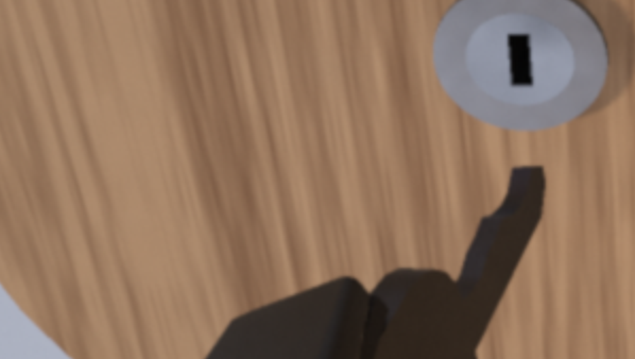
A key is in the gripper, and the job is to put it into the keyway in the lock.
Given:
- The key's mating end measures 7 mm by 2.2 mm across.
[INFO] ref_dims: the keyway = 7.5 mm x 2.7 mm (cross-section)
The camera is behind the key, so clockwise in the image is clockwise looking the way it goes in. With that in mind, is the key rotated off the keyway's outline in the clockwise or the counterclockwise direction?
It's rotated off in the counterclockwise direction.

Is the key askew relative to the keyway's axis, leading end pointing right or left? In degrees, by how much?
right, 11 deg

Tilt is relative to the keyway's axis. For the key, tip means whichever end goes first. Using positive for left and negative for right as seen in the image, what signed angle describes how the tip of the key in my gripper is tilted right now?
-11°

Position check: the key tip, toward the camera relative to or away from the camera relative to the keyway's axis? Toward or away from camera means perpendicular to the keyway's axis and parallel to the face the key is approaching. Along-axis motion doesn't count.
away

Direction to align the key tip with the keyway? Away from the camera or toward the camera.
toward

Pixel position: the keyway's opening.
(520, 60)

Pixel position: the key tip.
(535, 173)

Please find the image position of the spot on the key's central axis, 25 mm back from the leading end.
(451, 332)

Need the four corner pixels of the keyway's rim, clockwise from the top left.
(507, 33), (529, 33), (533, 85), (511, 85)

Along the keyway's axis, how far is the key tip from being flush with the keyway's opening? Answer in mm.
16.5 mm

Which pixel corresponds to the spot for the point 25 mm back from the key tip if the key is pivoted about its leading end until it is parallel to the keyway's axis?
(501, 341)

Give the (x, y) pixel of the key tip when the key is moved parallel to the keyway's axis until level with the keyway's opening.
(551, 89)
